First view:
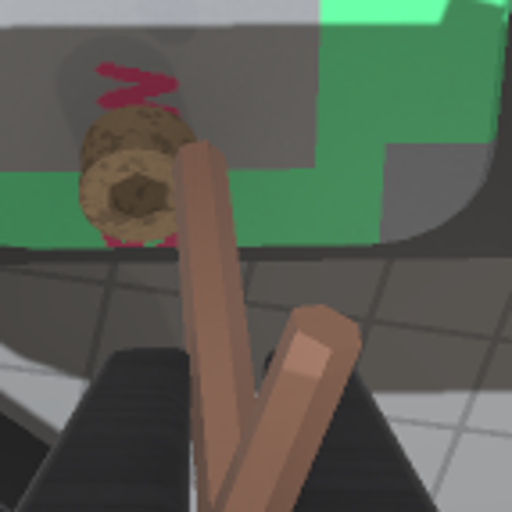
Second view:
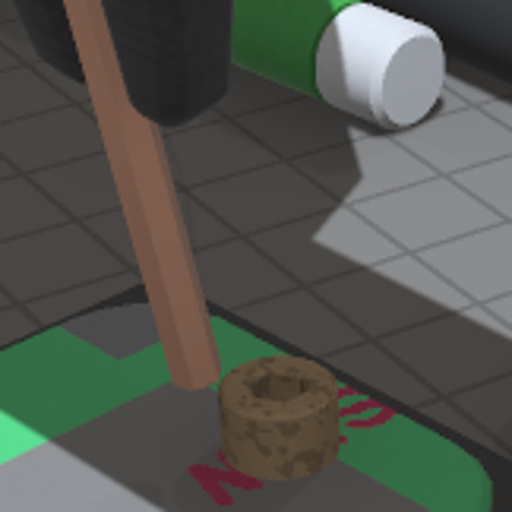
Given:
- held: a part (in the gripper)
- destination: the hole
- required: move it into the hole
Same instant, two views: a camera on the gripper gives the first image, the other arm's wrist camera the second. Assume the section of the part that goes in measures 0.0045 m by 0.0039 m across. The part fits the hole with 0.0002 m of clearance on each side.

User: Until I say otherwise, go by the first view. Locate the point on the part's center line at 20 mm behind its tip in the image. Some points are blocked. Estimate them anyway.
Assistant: (212, 296)

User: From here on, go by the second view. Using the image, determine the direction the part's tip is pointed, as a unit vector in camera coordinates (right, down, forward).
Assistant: [0.10, 0.74, 0.66]

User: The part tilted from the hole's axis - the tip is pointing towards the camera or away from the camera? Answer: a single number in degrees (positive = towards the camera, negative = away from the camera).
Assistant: -4

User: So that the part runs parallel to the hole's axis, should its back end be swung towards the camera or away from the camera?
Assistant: Away

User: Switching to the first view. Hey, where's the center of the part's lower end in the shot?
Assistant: (198, 161)

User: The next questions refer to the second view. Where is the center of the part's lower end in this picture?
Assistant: (198, 377)

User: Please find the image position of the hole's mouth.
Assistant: (277, 384)

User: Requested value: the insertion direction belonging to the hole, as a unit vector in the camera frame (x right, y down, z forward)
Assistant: [-0.03, 0.81, 0.59]

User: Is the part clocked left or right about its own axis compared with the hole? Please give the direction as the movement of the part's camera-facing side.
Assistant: Left

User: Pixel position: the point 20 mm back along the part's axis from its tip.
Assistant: (143, 178)

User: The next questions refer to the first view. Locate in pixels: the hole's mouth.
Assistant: (138, 199)

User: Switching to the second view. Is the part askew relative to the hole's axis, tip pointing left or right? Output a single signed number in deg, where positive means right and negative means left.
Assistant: 9

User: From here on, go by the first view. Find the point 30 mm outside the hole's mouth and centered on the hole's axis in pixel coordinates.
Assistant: (132, 471)

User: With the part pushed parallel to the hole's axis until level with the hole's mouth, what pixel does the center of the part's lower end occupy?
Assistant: (198, 157)

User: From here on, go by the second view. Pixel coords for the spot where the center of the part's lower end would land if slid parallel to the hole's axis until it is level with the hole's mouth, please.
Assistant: (198, 382)

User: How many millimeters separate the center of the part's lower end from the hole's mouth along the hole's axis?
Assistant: 0.5 mm

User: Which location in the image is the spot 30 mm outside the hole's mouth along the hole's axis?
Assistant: (257, 56)
